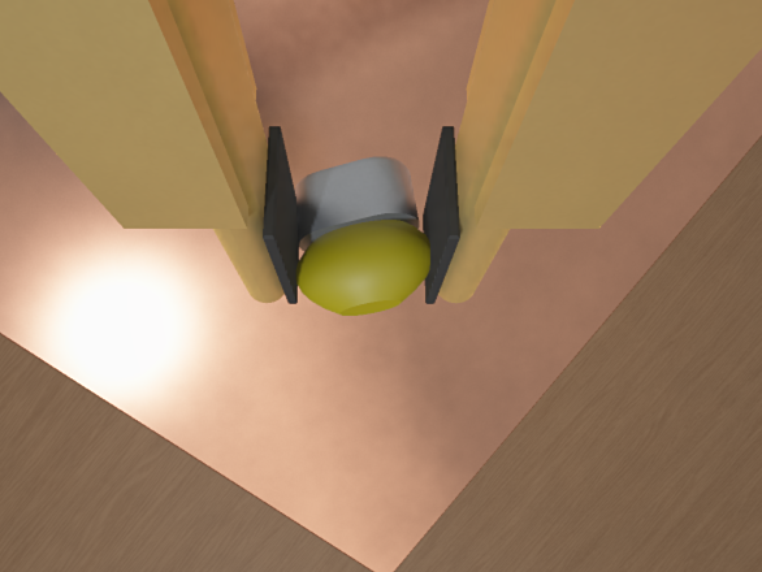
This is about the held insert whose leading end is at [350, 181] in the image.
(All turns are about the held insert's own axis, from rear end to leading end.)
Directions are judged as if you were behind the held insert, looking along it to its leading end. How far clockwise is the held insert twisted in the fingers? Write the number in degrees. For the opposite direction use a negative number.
-16
